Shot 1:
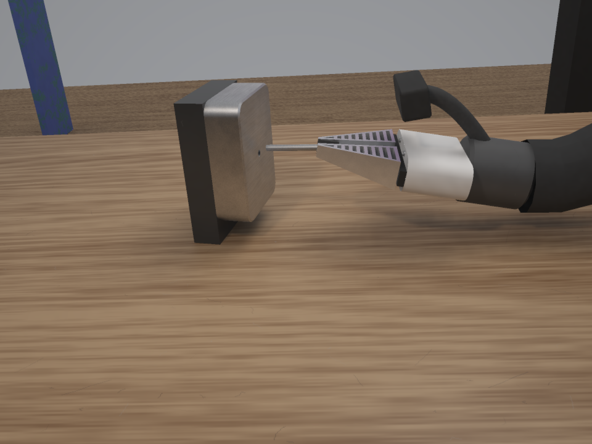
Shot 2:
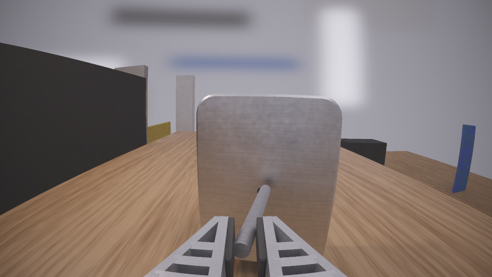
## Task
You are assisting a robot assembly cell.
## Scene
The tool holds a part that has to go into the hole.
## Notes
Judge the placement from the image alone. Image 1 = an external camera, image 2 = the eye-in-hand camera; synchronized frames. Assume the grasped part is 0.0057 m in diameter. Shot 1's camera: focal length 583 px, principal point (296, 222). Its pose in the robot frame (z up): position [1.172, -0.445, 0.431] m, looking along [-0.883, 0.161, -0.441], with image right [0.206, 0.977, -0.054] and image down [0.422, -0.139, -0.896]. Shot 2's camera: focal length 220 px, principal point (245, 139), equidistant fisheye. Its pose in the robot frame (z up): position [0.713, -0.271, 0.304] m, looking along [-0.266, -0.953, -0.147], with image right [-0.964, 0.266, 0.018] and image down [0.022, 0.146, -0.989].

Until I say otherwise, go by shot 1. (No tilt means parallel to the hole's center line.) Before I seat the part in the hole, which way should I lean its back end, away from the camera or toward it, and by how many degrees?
Away from the camera, by 2 degrees.
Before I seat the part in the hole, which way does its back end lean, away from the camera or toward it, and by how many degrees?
Toward the camera, by 2 degrees.
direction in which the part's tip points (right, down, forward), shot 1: [-0.96, -0.03, 0.28]
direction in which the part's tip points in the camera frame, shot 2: [0.21, -0.09, 0.97]
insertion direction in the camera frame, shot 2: [0.19, -0.14, 0.97]
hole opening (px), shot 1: (259, 153)
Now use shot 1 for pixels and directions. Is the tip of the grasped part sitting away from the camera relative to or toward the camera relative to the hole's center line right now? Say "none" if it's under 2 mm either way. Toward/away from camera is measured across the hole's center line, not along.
none
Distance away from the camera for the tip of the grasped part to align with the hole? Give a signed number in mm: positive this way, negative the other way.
-0.8
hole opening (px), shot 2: (262, 191)
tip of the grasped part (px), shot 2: (265, 189)
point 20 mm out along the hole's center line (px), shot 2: (257, 206)
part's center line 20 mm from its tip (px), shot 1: (287, 147)
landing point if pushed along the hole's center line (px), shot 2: (266, 185)
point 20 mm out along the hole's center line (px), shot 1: (280, 153)
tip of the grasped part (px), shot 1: (266, 147)
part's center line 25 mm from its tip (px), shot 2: (258, 207)
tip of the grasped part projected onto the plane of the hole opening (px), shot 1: (259, 147)
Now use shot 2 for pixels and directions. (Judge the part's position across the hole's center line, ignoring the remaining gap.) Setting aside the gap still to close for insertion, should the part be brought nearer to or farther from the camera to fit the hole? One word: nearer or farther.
farther
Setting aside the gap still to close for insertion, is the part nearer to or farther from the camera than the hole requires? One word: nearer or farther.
nearer
